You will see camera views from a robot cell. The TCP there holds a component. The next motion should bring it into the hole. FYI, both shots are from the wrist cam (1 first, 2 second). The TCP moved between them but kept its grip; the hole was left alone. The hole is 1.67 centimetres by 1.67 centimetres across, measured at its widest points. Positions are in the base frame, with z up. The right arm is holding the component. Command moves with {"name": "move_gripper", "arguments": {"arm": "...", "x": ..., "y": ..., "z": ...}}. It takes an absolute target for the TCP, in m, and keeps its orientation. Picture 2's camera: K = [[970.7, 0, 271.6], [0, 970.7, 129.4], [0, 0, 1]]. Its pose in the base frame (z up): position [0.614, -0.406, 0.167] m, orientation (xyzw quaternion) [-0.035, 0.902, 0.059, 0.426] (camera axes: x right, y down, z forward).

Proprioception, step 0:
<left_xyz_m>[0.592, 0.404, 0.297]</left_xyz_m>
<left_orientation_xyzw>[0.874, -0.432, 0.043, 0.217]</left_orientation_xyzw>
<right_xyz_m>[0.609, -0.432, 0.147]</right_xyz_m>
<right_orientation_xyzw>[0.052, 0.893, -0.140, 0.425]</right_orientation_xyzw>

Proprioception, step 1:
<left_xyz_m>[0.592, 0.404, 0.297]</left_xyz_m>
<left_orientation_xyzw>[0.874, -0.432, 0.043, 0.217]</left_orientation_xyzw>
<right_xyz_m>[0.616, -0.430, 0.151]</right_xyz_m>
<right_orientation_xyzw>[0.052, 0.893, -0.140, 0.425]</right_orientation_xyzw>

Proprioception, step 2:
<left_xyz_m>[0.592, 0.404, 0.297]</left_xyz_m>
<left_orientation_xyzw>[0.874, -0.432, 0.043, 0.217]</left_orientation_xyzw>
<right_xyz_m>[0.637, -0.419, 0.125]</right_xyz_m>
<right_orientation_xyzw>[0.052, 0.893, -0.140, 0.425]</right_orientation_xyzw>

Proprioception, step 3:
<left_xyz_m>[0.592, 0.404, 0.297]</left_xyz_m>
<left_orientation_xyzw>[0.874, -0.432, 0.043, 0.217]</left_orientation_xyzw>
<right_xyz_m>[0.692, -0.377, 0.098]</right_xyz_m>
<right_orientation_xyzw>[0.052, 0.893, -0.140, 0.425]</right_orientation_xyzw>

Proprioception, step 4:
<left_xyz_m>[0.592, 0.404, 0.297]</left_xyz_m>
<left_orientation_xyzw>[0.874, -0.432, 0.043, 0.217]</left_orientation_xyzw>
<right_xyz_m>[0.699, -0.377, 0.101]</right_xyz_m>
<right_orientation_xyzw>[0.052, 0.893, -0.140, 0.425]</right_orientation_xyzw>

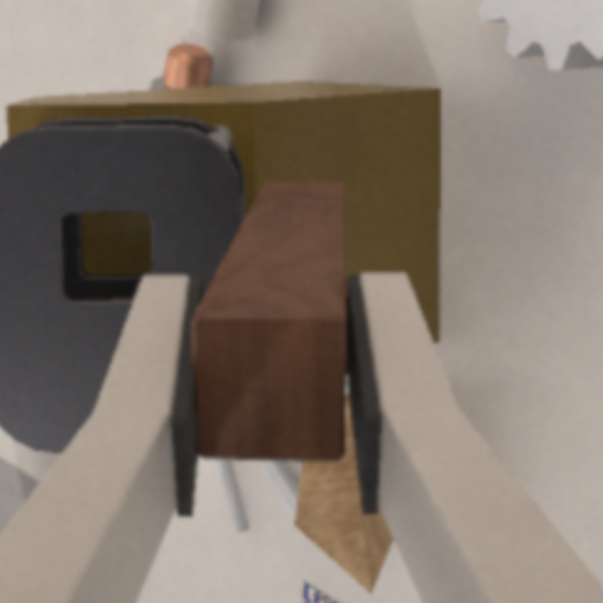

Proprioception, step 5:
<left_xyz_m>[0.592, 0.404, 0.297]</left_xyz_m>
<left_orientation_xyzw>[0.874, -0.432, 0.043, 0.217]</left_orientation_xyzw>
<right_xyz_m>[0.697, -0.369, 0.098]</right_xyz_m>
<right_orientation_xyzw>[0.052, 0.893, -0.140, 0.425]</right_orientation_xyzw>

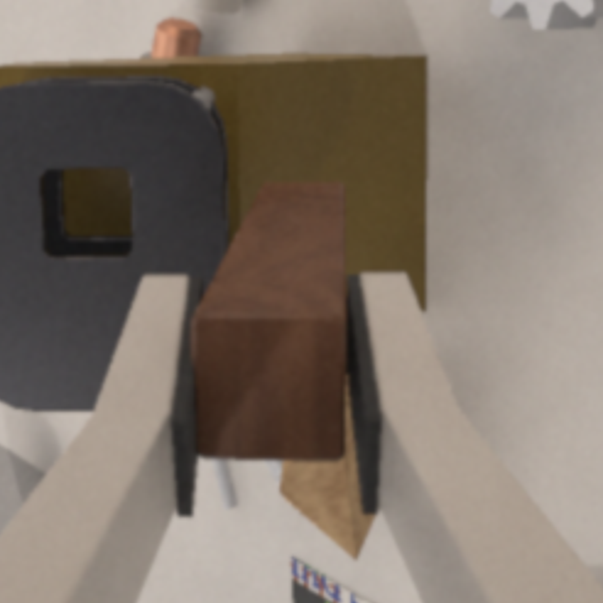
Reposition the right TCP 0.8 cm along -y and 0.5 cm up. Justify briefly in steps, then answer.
Now at [0.697, -0.369, 0.098]
Move by [0.000, -0.008, 0.005]
x: 0.697 + 0.000 = 0.697
y: -0.369 - 0.008 = -0.377
z: 0.098 + 0.005 = 0.103
Answer: {"name": "move_gripper", "arguments": {"arm": "right", "x": 0.697, "y": -0.377, "z": 0.103}}
